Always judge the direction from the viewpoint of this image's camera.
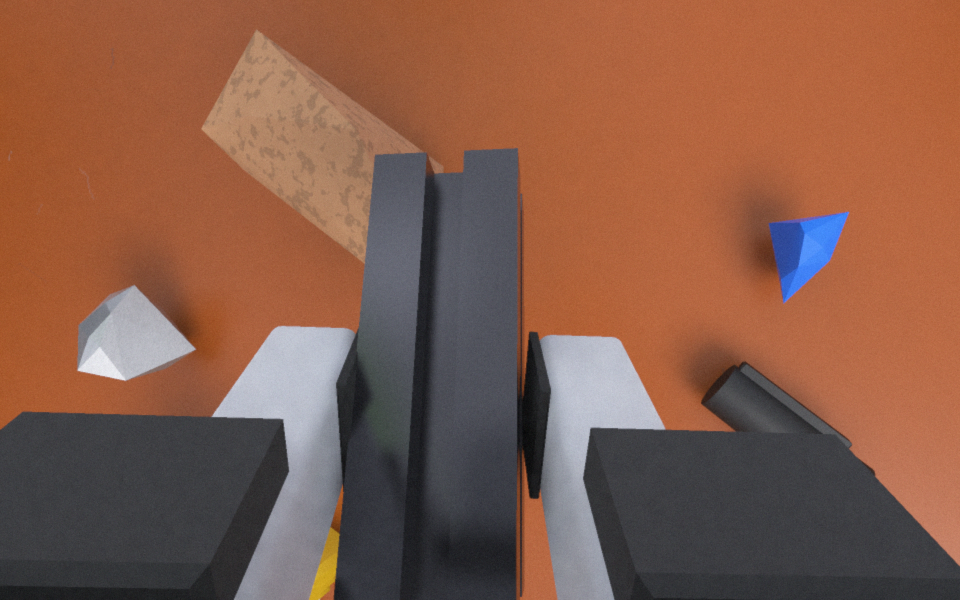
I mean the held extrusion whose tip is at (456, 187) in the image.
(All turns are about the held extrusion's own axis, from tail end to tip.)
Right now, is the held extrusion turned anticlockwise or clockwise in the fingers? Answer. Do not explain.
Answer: anticlockwise

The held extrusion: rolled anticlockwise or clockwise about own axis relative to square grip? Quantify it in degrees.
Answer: anticlockwise, 9 degrees
